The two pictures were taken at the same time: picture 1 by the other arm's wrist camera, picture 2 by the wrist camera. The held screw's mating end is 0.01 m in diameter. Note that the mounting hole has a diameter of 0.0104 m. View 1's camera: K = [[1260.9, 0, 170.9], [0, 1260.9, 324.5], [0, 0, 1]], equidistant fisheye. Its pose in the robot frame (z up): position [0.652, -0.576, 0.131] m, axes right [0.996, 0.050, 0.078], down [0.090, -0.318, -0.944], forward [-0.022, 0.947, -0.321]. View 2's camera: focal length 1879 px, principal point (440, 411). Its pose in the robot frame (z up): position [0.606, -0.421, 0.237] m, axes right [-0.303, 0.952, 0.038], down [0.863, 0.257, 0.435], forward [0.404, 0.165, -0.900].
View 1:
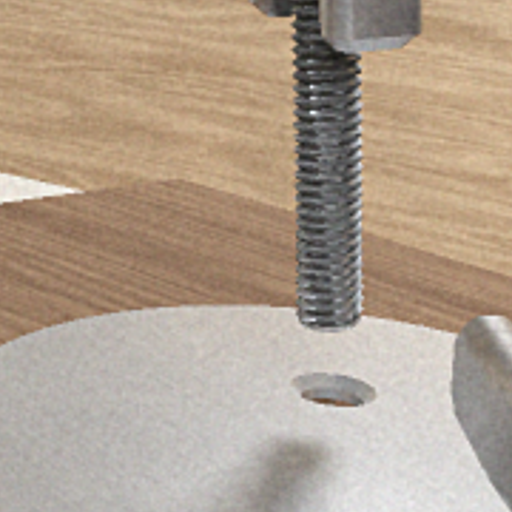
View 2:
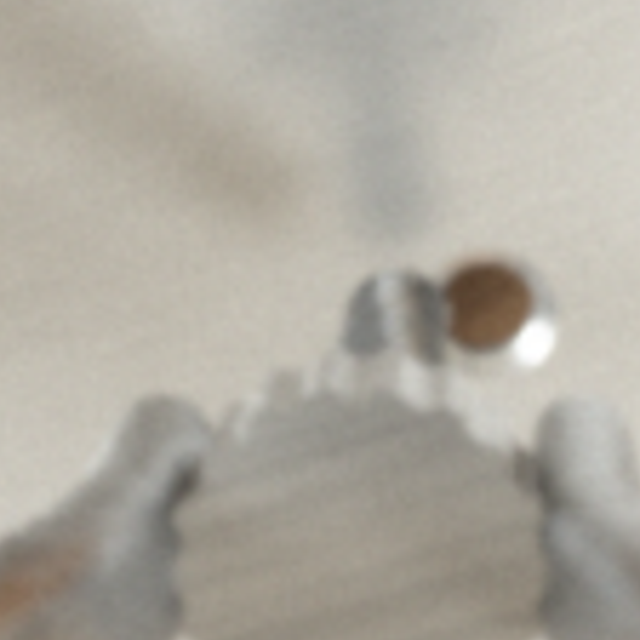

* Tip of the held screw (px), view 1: (329, 320)
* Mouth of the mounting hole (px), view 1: (333, 389)
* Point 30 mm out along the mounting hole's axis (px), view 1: (356, 207)
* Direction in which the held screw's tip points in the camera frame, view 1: [0.05, 0.91, 0.41]
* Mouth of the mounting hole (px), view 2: (486, 315)
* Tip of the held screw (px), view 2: (398, 317)
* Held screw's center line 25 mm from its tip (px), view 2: (386, 394)
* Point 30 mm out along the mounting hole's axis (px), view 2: (507, 447)
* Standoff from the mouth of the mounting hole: 15 mm
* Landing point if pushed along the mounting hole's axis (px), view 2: (395, 259)
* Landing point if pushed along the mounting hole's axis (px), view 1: (317, 413)

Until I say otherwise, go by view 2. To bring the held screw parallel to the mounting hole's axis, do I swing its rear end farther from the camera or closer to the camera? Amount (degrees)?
9° farther

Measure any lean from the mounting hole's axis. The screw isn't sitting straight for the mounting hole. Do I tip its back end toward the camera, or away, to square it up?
Away

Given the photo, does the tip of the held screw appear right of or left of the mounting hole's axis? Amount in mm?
9 mm left

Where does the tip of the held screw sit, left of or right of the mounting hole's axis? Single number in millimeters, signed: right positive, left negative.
-9

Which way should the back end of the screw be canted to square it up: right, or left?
It should be canted right.

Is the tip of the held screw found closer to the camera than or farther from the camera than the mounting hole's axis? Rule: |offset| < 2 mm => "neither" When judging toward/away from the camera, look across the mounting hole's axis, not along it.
Closer

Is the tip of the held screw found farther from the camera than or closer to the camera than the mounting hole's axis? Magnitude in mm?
7 mm closer
